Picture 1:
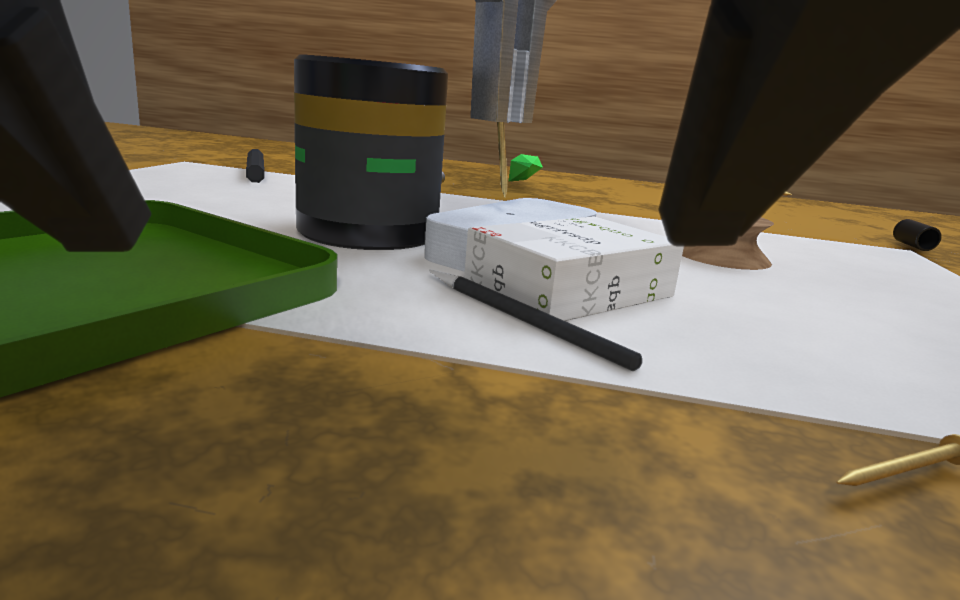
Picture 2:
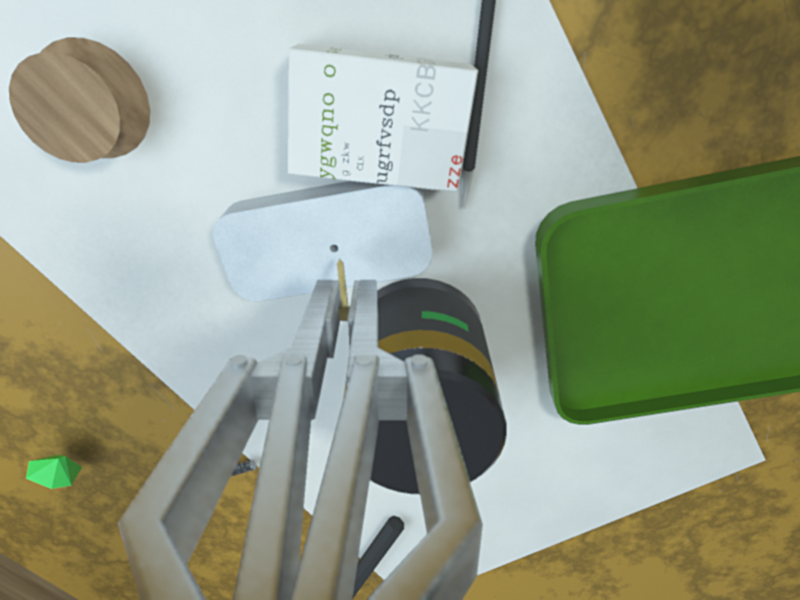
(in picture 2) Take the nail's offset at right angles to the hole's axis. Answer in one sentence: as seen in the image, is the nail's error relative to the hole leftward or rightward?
Its error is rightward.

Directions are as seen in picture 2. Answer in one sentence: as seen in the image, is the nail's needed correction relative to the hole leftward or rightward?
Its needed correction is leftward.

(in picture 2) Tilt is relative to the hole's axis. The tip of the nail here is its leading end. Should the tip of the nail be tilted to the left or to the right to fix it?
The tip should be tilted to the right.

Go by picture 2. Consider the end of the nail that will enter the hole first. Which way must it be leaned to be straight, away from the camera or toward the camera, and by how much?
Away from the camera, 2°

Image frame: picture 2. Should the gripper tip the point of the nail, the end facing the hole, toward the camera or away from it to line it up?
Away from it

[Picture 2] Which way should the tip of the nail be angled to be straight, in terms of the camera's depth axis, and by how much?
Away from the camera, 2°
